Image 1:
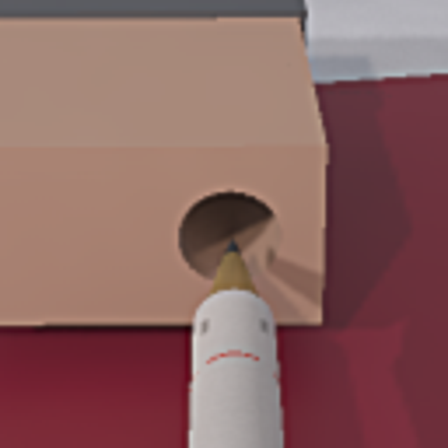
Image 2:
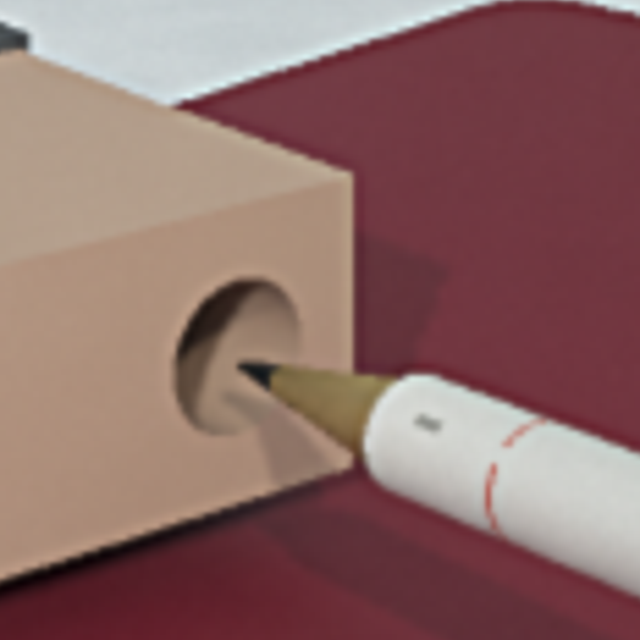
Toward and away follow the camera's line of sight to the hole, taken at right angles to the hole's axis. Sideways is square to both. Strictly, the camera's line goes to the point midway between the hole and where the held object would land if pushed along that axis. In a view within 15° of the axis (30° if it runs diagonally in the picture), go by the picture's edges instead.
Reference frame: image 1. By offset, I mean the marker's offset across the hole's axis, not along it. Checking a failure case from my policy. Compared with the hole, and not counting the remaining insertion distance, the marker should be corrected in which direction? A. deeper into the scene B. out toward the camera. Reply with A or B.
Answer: B
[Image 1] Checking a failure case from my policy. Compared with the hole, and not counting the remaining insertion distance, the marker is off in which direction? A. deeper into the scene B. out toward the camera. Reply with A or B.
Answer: A
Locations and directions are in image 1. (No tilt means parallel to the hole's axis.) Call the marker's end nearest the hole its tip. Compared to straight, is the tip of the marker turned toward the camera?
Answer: No
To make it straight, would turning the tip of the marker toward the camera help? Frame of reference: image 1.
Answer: Yes
